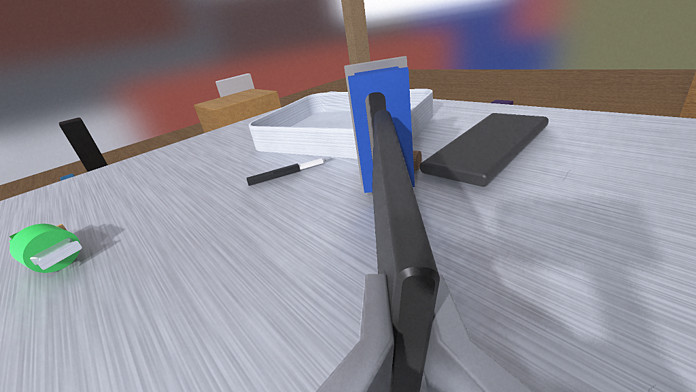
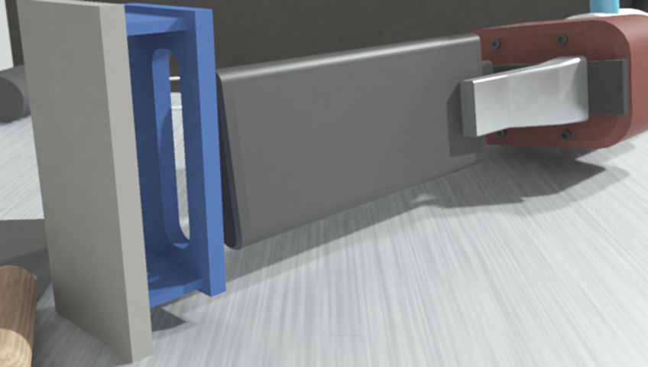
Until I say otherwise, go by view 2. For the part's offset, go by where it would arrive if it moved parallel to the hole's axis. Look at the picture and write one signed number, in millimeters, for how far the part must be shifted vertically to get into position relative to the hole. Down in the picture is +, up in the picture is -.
-7 mm
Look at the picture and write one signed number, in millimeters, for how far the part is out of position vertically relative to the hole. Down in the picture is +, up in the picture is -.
+7 mm
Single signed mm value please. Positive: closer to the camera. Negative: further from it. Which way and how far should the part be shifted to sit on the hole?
2
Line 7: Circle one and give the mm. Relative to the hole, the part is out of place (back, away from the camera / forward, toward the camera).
Back, away from the camera, 2 mm
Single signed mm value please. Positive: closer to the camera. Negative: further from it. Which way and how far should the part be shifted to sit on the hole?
2
